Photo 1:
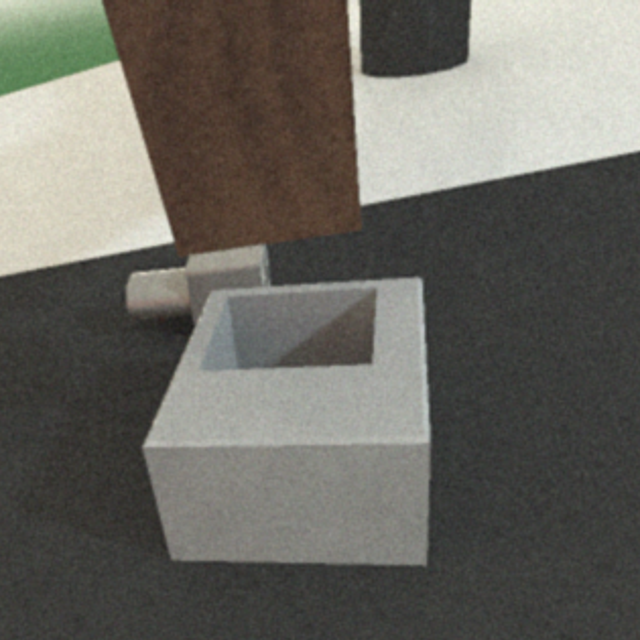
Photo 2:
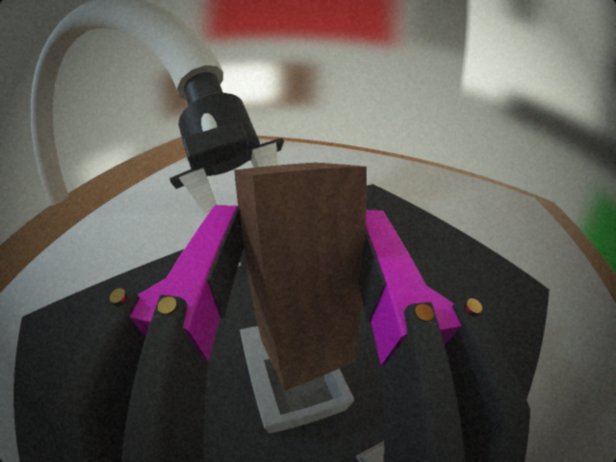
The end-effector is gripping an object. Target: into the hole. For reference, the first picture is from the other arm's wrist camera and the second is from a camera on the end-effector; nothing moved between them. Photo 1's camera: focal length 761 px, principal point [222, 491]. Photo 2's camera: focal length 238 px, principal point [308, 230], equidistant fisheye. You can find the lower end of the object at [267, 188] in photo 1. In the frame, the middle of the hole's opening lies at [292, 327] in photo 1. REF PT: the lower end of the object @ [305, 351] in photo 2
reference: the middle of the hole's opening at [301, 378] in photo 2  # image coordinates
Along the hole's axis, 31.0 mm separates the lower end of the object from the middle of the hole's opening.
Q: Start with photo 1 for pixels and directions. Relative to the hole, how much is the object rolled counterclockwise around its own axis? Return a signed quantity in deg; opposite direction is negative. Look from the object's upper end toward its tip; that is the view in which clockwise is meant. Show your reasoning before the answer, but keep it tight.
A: Across its tip, its midline runs from [183, 202] to [355, 174]
Matched to the hole, that would run from [184, 197] to [355, 180]
So it's rolled about 6° counterclockwise
=> 6

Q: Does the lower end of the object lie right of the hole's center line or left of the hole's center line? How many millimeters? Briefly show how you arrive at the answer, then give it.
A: Tip at [267, 188], hole at [292, 327]
Gap along the axis ≈ 31.0 mm
Pushed straight in, it lands at [282, 333]
Its miss has a component of 10.1 px left
Scale that way ≈ 4.57 px/mm
Offset = 10.1 / 4.57 = 2.2 mm
=> Left, 2.2 mm

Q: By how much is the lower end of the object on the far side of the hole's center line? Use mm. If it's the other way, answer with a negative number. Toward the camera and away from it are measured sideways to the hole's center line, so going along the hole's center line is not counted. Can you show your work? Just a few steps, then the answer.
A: Photo 1: tip at [267, 188], hole at [292, 327]
Photo 2: tip at [305, 351], hole at [301, 378]
Let g be the gap along the axis, d the offset away from photo 1's camera, and s the offset to the right in photo 1
s ≈ -2.2 mm
In photo 1 it looks 26.7 mm out along the axis: 0.9 g + 0.45 d = 26.7
In photo 2 it looks 13.3 mm out along the axis: 0.33 g - 0.8 d - 0.49 s = 13.3
Solving: g = 30.9 mm, d = -2.5 mm
=> -2.5

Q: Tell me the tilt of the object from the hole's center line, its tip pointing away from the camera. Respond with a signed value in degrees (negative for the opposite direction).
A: 16

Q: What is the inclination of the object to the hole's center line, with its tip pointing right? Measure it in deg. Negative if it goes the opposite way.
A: 3

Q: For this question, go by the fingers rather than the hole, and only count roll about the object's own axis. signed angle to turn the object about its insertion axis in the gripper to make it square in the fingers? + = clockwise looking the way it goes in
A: +24°

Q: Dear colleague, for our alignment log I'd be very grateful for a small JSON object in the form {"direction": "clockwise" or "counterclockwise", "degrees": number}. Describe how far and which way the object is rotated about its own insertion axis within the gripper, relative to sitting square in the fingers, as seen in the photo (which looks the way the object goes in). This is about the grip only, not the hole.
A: {"direction": "counterclockwise", "degrees": 24}
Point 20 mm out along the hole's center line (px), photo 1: [283, 238]
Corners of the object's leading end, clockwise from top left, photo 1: [188, 154], [349, 126], [361, 229], [178, 257]
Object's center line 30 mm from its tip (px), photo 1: [240, 25]
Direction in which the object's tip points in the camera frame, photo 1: [0.20, 0.56, 0.80]
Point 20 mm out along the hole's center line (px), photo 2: [302, 366]
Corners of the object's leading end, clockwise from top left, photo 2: [261, 340], [320, 321], [354, 361], [284, 390]
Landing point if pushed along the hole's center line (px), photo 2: [303, 373]
